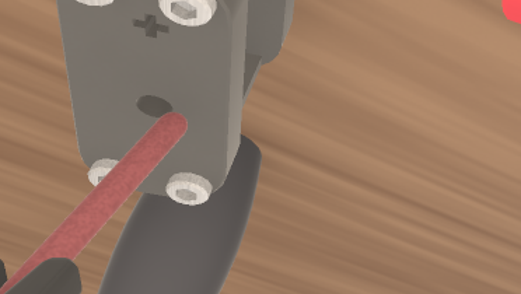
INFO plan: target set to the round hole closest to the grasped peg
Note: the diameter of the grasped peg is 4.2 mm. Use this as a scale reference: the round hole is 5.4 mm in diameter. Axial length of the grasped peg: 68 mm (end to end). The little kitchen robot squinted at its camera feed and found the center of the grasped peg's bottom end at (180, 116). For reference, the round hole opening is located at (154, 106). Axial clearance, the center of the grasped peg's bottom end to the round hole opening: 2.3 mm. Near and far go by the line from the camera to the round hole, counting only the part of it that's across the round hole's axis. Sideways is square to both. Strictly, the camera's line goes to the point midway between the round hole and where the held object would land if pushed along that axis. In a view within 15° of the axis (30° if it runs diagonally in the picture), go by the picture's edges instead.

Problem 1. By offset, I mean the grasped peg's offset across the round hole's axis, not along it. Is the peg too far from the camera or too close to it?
Too close to the camera, by 3 mm.

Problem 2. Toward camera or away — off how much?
3 mm toward the camera.

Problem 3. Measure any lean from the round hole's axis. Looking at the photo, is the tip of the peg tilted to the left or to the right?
To the right.

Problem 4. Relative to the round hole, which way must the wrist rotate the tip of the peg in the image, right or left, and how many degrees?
Left, 13 degrees
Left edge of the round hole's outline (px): (136, 100)
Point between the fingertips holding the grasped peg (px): (26, 271)
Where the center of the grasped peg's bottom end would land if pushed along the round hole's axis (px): (186, 104)
